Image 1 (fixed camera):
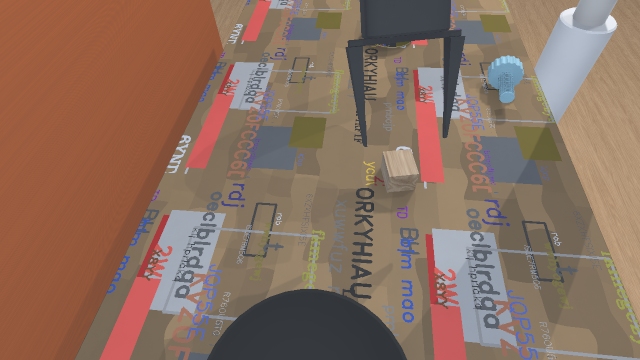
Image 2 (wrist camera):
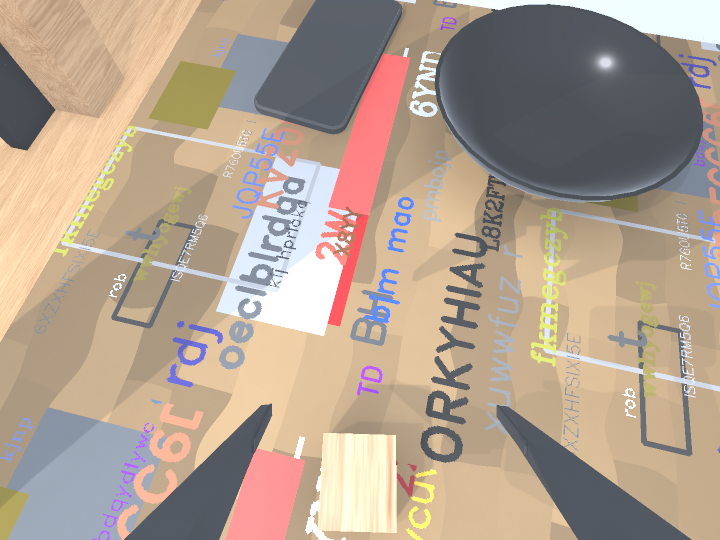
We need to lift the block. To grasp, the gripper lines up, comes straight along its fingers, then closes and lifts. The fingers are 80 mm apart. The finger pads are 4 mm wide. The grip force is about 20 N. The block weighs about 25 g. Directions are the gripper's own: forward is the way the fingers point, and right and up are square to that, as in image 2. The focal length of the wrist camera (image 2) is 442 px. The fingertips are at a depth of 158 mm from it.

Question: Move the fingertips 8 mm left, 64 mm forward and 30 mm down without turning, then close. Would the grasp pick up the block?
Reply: No.

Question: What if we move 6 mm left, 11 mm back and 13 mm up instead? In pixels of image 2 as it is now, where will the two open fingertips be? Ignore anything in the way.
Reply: (246, 385) and (488, 387)

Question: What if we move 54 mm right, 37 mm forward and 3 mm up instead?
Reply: (410, 369) and (592, 370)

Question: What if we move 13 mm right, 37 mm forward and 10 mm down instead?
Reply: (317, 397) and (498, 398)

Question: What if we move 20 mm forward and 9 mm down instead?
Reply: (281, 412) and (480, 413)
